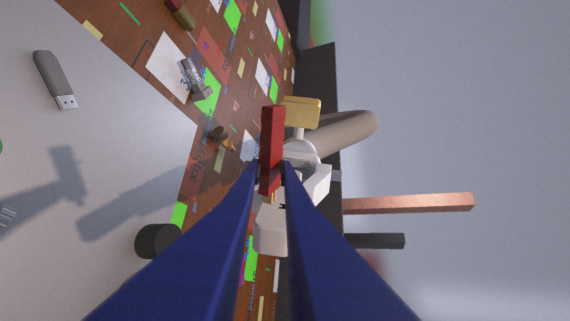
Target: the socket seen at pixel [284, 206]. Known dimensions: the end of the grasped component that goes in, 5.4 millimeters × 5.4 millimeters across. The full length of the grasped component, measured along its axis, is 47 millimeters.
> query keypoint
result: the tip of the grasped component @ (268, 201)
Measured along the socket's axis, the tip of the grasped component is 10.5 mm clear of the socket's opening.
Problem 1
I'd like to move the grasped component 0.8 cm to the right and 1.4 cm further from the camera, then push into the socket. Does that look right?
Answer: No. Turn the grasped component 18 deg anticlockwise, as seen from its tail end. Then make that move, and push it straight in.
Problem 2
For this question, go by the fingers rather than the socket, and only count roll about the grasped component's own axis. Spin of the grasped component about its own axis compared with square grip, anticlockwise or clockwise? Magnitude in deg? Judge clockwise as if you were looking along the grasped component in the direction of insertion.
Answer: Unclear from this view: somewhere between 43 deg clockwise and 1 deg anticlockwise. A closer look or another angle would help.
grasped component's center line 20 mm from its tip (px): (271, 164)
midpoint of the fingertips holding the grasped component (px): (270, 163)
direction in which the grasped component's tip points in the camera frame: [-0.07, 0.94, 0.32]
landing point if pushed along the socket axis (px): (267, 219)
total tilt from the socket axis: 0 deg
